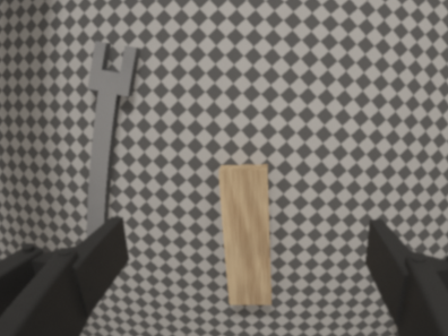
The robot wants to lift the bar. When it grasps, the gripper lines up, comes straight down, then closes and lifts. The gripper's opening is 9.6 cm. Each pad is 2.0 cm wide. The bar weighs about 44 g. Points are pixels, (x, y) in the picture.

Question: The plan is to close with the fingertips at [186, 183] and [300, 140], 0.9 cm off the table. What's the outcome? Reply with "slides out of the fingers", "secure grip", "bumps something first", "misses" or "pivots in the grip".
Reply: slides out of the fingers
